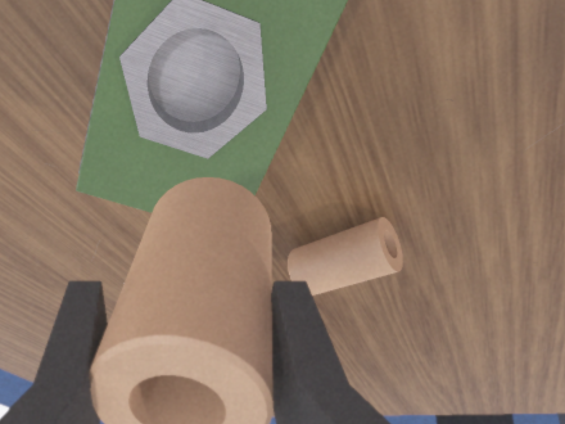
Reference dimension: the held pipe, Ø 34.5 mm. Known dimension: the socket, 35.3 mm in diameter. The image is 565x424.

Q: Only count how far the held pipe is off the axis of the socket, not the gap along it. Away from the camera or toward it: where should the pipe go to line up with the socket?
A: Toward it
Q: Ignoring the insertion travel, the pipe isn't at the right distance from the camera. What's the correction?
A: Bring it closer to the camera.
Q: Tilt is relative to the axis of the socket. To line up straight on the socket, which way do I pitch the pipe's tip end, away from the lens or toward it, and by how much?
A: Toward the lens, 2°
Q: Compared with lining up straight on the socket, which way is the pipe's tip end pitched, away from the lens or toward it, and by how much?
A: Away from the lens, 2°
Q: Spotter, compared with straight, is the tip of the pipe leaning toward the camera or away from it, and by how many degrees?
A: Away from the camera, 2°
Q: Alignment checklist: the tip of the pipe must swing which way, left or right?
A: left
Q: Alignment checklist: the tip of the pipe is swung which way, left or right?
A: right
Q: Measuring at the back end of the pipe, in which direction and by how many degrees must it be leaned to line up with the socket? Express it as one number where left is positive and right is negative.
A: -9°
